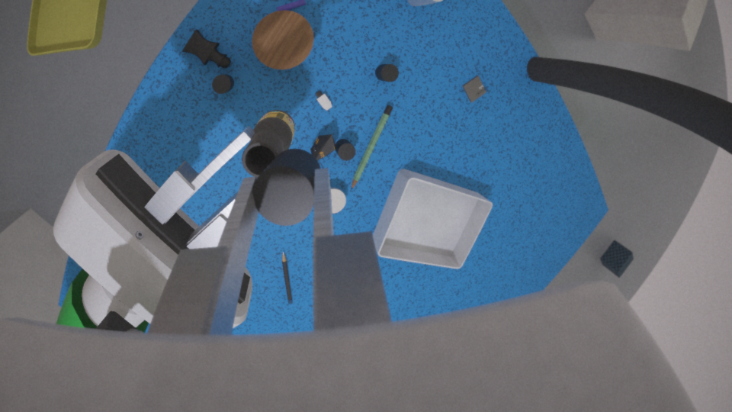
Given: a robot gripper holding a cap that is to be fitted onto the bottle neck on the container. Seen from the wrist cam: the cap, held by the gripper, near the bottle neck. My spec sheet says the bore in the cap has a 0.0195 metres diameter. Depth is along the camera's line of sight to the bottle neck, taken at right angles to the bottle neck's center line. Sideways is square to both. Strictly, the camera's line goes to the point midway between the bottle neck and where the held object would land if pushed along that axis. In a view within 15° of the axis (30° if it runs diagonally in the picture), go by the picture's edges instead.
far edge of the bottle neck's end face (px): (255, 177)
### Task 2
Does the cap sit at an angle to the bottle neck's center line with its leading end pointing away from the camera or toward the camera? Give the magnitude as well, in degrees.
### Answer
away, 4 degrees
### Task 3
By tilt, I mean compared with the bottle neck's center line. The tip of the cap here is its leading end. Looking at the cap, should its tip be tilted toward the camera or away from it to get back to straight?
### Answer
toward
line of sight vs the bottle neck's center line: 24 degrees
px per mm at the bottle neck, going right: 2.2
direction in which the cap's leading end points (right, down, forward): [-0.03, -0.40, 0.92]
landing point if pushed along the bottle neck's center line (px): (296, 171)
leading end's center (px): (295, 173)
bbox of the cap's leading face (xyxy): [270, 148, 321, 198]
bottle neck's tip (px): (260, 160)
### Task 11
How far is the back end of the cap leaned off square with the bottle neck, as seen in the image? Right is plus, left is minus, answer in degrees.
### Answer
-7°
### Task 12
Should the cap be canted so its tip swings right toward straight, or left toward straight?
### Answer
Left
